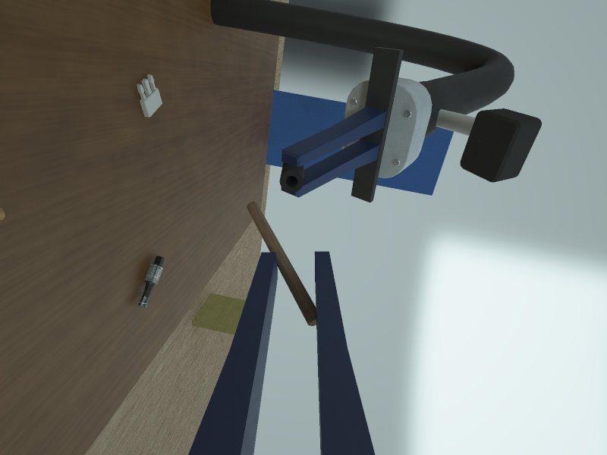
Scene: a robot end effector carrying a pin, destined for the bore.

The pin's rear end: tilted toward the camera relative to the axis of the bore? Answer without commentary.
no
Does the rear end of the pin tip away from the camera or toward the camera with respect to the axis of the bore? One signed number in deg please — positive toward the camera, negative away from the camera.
-7.0
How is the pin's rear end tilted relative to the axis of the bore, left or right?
right
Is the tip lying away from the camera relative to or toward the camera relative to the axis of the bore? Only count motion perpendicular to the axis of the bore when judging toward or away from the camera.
away
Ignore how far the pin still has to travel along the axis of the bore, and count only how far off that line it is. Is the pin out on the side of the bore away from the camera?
Yes
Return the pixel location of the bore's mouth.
(291, 181)
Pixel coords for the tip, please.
(251, 205)
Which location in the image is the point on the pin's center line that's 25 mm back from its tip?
(271, 241)
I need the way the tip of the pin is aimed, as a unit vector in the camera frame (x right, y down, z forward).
[-0.43, -0.63, 0.65]
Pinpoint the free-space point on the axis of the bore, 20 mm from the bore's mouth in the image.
(289, 199)
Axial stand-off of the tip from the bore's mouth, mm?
9.6 mm
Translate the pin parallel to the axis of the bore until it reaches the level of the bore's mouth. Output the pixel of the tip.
(254, 196)
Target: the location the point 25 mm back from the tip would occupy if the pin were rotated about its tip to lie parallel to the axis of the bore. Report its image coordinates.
(242, 233)
